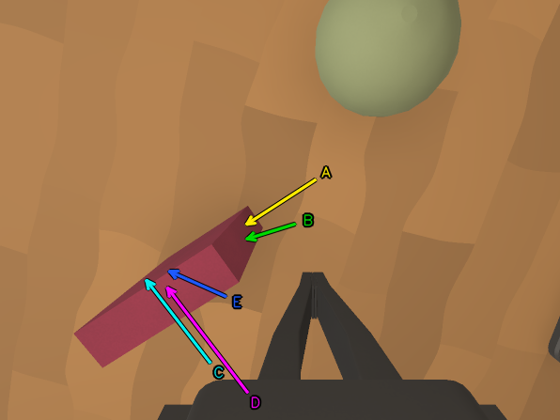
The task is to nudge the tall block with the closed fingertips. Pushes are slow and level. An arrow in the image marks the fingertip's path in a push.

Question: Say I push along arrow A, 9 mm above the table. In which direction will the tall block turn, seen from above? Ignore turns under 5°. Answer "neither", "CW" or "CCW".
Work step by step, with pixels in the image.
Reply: The push goes from [315, 179] to [246, 224].
In the image, it goes mostly left.
The center of mass is at [193, 266]. Projected to the push's height, it's at [211, 247].
The push's line passes through the center of mass.
Pushing left, through the center of mass, slides it with almost no turn.
Answer: neither
